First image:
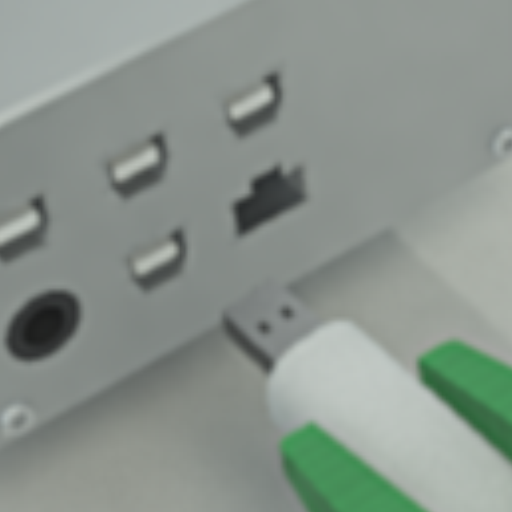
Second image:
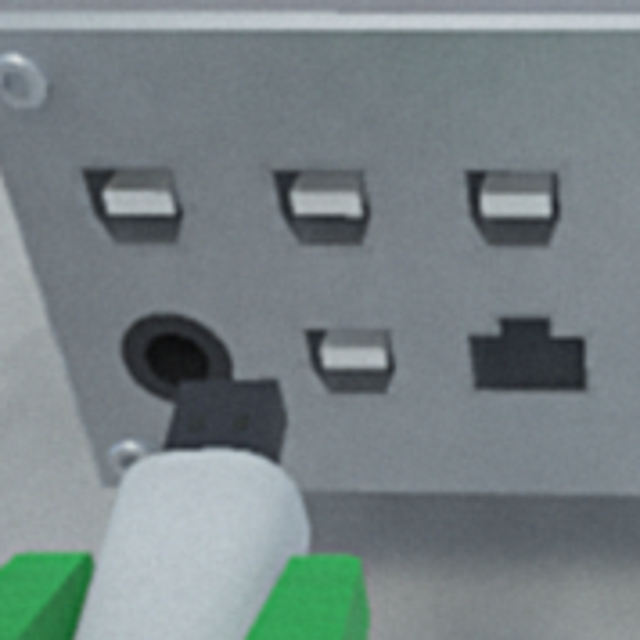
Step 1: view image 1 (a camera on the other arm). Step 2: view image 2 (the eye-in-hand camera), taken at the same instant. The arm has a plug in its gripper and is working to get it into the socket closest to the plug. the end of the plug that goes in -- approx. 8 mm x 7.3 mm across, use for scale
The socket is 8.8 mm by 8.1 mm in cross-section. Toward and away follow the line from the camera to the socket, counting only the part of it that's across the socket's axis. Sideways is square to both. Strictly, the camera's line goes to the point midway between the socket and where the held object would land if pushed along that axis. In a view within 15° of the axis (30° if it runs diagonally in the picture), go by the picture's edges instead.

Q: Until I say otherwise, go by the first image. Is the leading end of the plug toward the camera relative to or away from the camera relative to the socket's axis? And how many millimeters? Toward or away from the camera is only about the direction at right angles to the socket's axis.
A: away, 2 mm

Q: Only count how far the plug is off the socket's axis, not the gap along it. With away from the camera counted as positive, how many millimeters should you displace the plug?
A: -2 mm

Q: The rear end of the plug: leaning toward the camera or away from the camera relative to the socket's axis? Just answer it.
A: away

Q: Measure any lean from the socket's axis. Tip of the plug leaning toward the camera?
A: Yes

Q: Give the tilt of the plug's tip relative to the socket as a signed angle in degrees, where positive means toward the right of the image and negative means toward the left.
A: -3°

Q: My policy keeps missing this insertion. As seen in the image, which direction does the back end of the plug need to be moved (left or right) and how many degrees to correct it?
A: Left, 3 degrees

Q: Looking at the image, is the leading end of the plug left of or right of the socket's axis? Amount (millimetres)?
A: left, 3 mm
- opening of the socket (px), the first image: (139,167)
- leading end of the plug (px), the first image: (249,313)
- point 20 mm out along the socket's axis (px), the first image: (221,251)
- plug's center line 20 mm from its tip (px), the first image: (354,409)
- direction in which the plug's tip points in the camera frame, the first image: [-0.61, -0.49, 0.62]
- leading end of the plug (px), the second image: (239,412)
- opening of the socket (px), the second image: (324,208)
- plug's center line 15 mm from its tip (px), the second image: (210,537)
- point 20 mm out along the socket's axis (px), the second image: (278,325)
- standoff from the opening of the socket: 29 mm
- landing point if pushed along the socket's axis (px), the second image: (310,234)
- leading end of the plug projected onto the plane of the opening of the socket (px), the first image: (130,189)

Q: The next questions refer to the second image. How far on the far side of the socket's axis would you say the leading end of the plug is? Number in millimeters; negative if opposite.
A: +3

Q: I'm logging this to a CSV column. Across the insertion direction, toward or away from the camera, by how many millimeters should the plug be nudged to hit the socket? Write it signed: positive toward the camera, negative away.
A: 3
